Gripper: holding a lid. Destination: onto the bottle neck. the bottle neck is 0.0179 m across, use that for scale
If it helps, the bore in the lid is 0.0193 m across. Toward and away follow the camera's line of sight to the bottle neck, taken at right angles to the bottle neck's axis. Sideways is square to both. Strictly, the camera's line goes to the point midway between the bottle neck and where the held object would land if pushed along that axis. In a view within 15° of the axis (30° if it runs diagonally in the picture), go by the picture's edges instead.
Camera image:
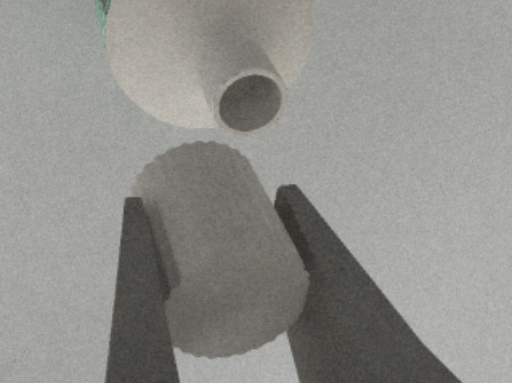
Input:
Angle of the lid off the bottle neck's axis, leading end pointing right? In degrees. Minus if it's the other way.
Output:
-2

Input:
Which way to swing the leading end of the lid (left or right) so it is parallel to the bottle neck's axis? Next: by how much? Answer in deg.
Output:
2° right
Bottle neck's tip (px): (250, 103)
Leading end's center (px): (192, 195)
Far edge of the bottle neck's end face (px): (262, 133)
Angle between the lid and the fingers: 7°
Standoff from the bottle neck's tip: 32.5 mm
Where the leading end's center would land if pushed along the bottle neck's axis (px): (164, 108)
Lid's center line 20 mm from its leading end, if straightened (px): (215, 265)
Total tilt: 3°
